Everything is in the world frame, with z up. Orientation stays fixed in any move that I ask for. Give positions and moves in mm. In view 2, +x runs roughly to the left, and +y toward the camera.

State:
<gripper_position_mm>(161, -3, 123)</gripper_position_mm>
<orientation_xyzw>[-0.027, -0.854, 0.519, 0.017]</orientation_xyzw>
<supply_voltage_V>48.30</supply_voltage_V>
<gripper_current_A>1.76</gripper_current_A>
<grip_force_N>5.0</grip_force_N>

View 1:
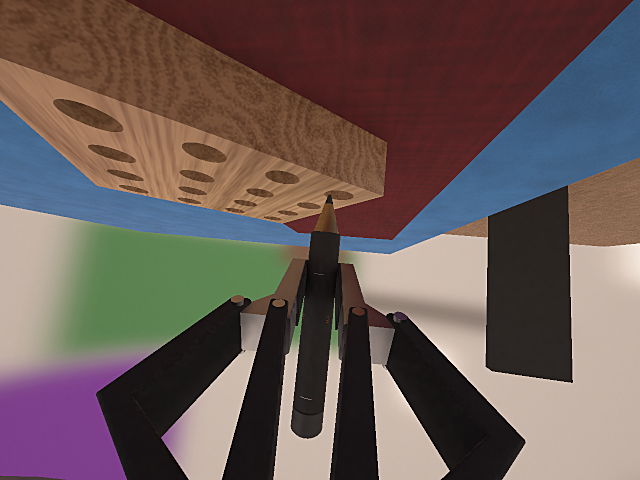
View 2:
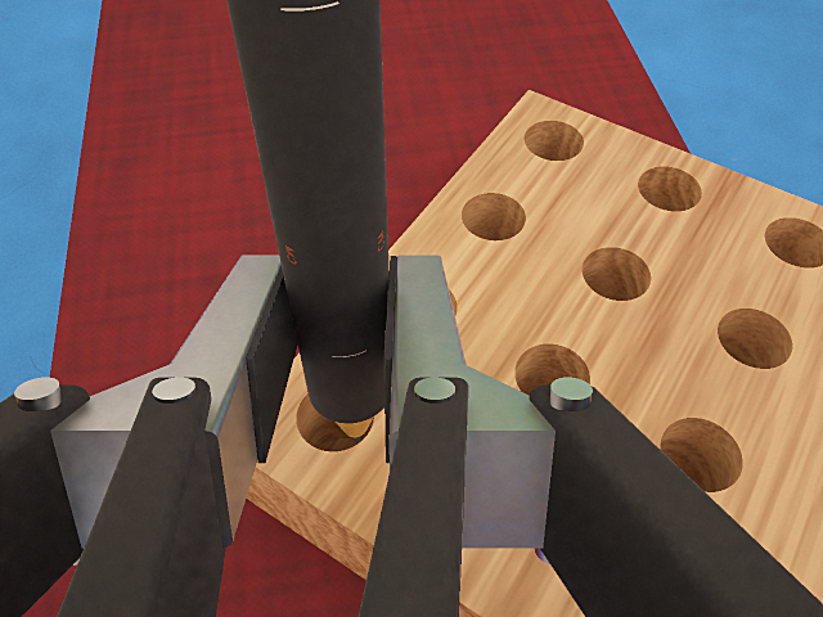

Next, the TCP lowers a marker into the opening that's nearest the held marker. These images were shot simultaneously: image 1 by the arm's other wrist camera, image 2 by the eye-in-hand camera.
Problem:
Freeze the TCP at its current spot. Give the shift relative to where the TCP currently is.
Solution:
(0, 0, 0)
